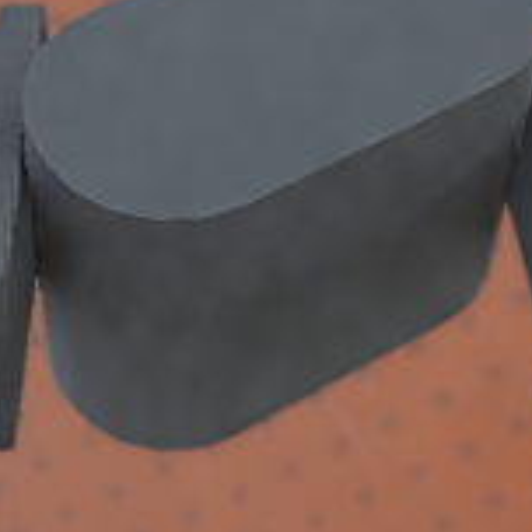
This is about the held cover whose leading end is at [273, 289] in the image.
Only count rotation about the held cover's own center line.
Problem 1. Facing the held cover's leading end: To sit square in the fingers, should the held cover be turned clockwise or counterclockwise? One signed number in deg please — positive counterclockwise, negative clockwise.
31
